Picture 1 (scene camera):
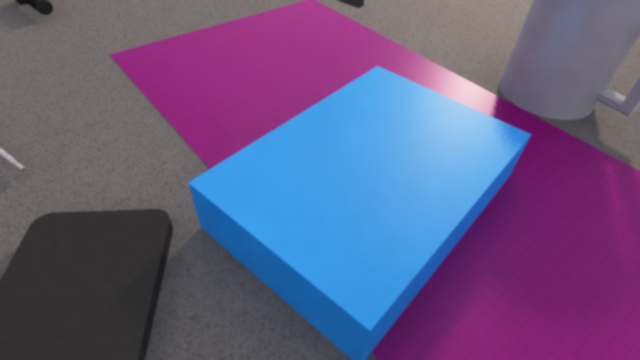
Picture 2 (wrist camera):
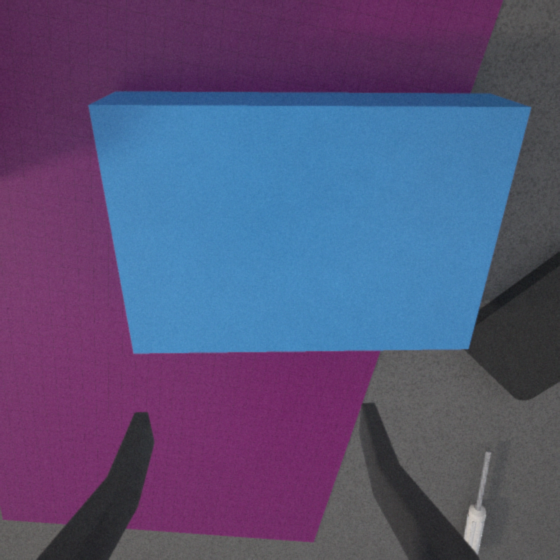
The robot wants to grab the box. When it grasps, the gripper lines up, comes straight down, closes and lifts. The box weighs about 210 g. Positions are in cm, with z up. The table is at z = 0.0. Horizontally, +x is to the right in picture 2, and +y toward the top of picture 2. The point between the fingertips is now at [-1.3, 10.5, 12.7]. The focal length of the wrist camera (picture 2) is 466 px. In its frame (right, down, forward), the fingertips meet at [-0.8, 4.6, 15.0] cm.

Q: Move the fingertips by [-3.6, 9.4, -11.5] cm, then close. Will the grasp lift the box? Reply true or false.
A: false

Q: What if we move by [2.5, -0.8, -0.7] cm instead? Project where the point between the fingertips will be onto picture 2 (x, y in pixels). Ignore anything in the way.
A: [330, 423]

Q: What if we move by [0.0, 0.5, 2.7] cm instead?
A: [254, 488]

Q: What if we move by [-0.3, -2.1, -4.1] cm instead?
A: [250, 386]

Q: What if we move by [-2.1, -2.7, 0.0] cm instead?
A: [196, 481]

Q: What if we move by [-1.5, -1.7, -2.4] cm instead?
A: [217, 410]

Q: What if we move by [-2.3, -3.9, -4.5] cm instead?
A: [208, 410]

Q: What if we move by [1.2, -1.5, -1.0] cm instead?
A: [289, 430]

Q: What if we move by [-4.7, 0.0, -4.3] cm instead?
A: [139, 345]
